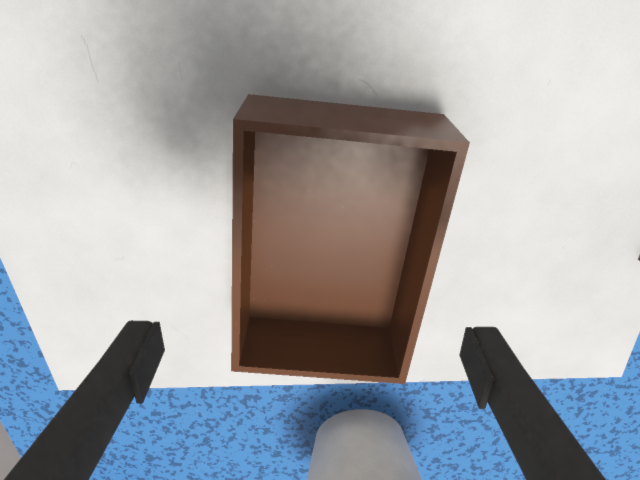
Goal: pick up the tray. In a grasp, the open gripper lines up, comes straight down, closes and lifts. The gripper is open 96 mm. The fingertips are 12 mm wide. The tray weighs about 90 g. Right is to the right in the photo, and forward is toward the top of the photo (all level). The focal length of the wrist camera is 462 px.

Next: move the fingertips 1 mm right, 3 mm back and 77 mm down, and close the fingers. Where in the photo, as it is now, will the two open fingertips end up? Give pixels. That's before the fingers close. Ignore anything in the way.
(214, 230) and (419, 234)

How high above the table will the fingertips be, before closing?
23 mm

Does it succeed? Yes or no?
No

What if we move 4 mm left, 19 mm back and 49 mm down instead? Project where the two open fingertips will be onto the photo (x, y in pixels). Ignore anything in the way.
(194, 292) and (414, 296)

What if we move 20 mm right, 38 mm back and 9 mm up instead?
(232, 438) and (510, 442)

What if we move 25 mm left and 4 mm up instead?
(79, 344) and (386, 349)

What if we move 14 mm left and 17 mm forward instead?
(108, 292) and (425, 298)

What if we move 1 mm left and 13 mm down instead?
(170, 309) and (447, 314)

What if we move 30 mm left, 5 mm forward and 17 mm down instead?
(90, 291) and (366, 296)

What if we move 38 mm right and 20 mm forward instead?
(278, 284) and (597, 290)

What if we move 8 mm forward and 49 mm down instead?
(195, 239) and (432, 244)
